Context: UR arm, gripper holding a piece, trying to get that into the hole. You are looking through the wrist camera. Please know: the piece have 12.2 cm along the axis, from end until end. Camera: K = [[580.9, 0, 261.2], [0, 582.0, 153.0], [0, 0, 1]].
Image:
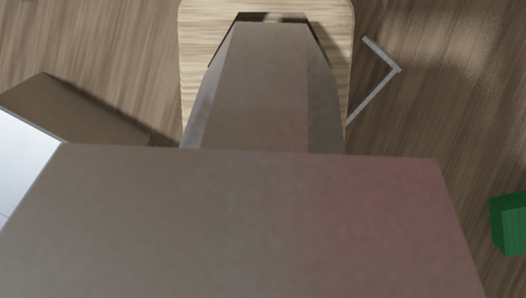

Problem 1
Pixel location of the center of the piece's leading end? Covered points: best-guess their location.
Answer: (270, 76)
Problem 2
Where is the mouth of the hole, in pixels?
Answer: (270, 66)
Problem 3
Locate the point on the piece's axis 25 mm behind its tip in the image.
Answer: (265, 117)
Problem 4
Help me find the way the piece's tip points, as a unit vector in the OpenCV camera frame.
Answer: [0.06, -0.53, 0.84]
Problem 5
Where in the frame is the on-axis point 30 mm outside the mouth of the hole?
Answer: (275, 101)
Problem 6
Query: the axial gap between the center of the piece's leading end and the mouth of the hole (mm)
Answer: 12.0
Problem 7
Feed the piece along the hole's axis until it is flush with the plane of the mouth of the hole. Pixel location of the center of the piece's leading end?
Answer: (268, 64)
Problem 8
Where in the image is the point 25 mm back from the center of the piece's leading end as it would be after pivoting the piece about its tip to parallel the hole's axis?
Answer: (274, 108)
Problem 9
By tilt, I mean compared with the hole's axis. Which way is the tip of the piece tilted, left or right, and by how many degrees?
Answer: Right, 6 degrees
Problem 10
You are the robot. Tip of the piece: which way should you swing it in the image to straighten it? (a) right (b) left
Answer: b
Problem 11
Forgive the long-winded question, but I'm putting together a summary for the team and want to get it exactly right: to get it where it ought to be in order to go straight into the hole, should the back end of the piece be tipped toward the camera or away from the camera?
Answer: Toward
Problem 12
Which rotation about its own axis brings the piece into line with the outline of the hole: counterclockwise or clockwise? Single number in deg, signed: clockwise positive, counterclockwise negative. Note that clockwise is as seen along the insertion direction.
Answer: 0
